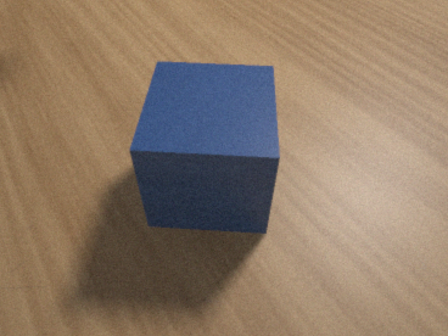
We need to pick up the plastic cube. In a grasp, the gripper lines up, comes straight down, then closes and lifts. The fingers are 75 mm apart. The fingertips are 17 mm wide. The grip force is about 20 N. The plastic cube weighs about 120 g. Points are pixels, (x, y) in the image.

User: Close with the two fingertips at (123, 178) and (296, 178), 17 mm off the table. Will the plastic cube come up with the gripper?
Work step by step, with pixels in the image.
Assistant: Way in: clear.
The fingers overlap it by 35 mm from their tips.
Width at the pads: 54 mm
Once gripped, the pads press on it about 10° from head-on.
Weight: about 120 g
Center of mass: (210, 146), 11 mm horizontally from the middle of where it's gripped
The pads can hold that.
Answer: Yes
